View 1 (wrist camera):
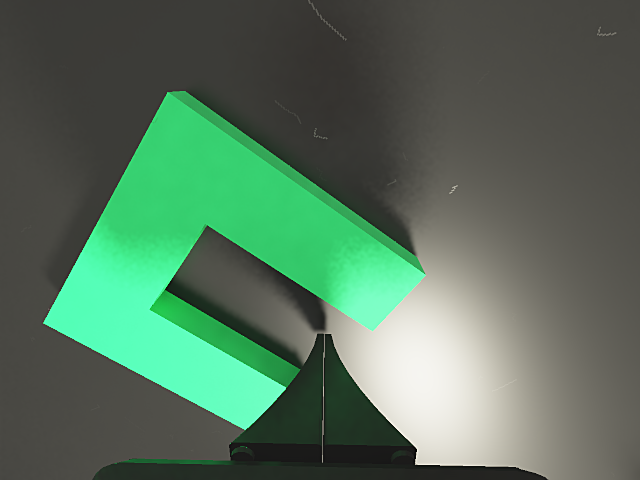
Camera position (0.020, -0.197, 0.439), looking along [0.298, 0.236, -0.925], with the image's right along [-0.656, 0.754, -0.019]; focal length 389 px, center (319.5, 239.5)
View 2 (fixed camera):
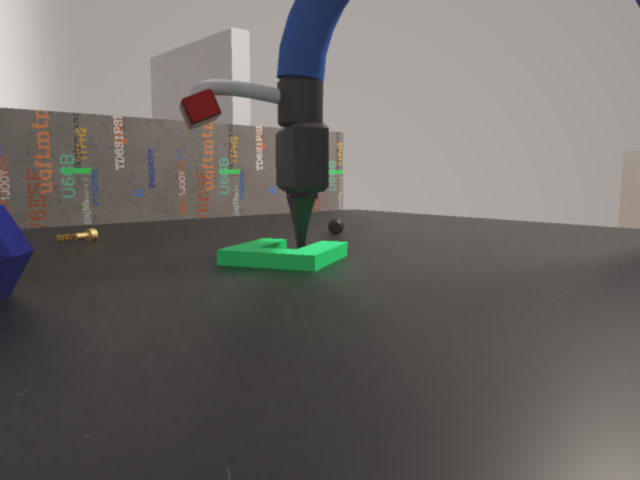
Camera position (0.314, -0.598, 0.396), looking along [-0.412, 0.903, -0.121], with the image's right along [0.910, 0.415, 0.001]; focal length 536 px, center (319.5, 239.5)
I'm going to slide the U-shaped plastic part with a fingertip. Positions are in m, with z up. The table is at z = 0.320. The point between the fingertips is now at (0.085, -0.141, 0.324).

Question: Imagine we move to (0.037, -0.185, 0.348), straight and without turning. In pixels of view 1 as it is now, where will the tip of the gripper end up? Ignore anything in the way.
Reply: (319, 177)

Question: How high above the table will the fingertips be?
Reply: 0.028 m

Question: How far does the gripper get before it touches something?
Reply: About 0.018 m

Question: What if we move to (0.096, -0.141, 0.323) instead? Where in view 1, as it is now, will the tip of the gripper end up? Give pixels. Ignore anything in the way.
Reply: (304, 357)

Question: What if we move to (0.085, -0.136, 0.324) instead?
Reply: (335, 349)

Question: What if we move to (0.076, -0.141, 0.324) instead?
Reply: (340, 325)
